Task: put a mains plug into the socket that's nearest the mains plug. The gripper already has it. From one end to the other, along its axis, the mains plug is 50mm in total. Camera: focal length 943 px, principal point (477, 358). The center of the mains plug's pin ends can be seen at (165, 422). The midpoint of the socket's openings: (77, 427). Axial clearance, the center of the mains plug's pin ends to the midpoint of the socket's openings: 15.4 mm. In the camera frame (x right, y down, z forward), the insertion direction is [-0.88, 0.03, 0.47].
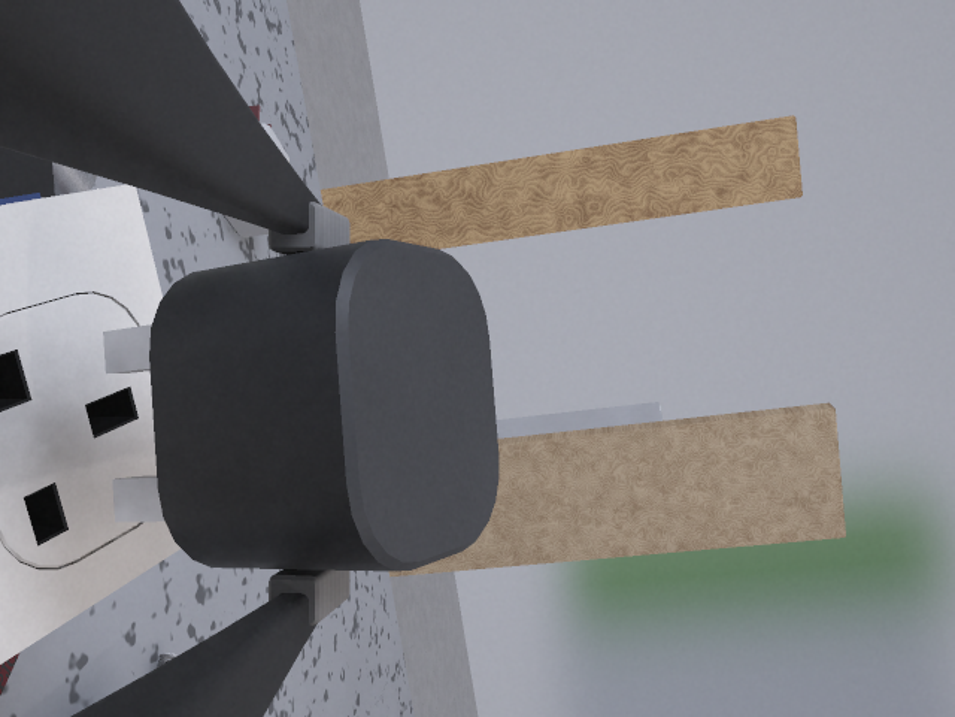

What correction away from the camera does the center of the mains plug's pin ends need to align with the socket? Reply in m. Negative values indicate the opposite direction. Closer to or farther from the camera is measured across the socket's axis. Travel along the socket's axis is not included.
-0.0042
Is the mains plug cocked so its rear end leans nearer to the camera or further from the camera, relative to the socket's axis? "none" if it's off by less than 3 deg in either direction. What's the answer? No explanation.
none
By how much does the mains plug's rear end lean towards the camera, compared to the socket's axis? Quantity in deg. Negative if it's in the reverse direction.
0.4
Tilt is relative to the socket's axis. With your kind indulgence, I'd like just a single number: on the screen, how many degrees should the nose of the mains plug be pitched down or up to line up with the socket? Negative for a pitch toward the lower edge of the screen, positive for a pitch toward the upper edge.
+3.6°
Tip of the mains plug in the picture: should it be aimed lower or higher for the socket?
higher
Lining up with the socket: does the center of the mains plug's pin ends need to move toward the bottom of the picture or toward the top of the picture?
Down
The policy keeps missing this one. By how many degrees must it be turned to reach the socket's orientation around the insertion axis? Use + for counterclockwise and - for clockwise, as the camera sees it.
16.6°
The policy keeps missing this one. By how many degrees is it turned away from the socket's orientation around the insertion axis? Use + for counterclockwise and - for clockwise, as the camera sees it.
-16.6°
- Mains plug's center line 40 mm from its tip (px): (372, 405)
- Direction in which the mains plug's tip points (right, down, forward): [-0.88, 0.09, 0.47]
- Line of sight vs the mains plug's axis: 43.4 deg
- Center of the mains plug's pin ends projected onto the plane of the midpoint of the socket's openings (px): (98, 421)
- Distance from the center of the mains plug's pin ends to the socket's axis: 0.0043 m
